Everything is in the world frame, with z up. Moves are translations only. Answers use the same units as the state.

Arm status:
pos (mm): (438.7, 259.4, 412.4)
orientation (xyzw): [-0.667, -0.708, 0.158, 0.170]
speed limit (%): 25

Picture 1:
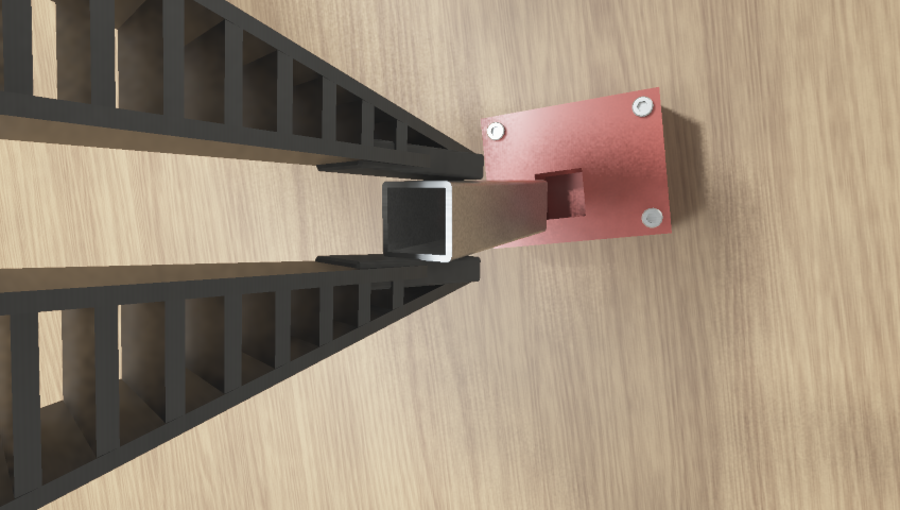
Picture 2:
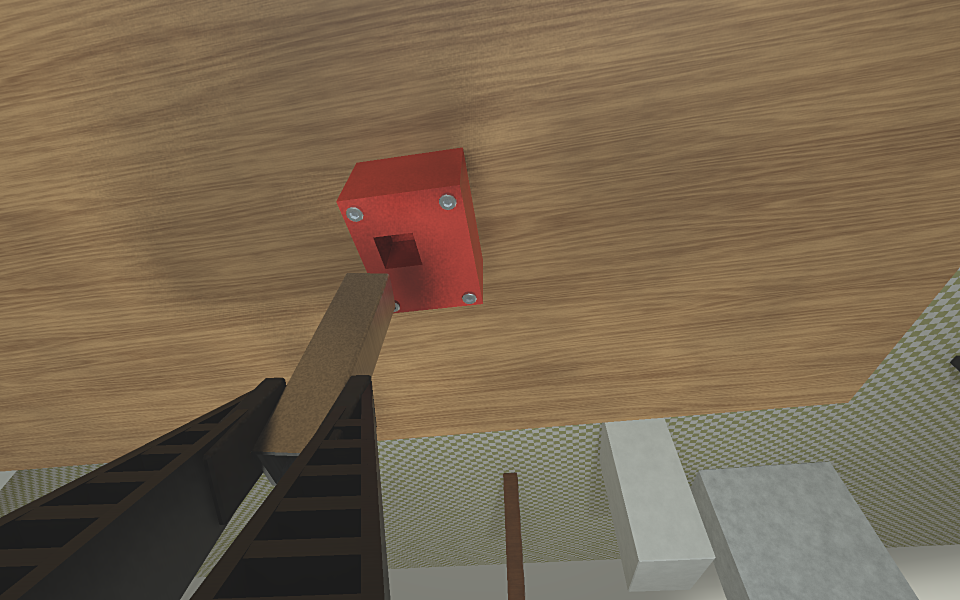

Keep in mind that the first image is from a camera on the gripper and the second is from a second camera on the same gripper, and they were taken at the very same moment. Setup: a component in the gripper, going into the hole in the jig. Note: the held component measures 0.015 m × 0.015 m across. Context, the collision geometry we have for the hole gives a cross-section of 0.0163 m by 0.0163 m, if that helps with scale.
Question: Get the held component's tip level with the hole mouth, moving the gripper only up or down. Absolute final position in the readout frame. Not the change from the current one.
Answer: (438.7, 259.4, 381.8)

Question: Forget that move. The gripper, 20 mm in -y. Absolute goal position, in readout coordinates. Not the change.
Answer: (438.7, 239.4, 412.4)

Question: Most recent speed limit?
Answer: 25%
